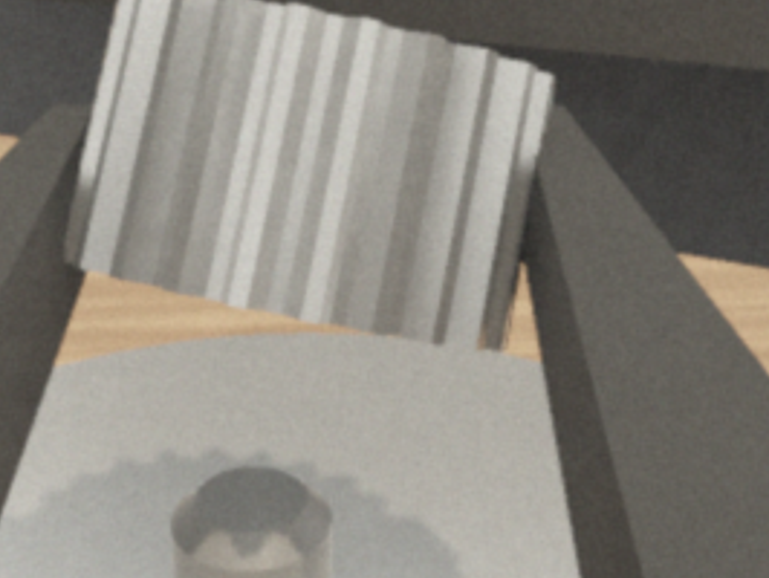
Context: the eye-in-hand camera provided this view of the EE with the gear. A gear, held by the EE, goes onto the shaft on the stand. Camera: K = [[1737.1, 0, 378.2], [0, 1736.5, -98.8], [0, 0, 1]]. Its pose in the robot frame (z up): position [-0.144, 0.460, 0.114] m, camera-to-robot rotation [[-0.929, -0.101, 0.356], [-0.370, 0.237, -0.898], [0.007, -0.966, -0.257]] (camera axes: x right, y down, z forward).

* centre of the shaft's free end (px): (251, 498)
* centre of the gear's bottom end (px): (282, 303)
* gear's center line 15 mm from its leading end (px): (320, 119)
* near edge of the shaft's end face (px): (250, 532)
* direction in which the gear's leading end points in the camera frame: [-0.20, 0.96, -0.18]
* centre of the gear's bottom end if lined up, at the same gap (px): (248, 329)
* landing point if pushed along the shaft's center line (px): (283, 468)
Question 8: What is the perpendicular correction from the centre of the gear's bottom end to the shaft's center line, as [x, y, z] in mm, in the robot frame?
[0.7, 4.8, 0.0]
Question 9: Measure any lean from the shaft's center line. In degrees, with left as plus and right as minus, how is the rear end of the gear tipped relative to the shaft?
-13°
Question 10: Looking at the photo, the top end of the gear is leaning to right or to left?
right
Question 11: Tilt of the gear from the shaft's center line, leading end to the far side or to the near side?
near side
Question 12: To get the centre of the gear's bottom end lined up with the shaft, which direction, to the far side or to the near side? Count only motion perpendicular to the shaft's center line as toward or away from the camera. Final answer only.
near side
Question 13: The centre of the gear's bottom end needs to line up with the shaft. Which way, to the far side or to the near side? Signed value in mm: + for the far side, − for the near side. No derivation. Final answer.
-4
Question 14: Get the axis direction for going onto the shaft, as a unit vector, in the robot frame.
[0.00, 0.00, -1.00]
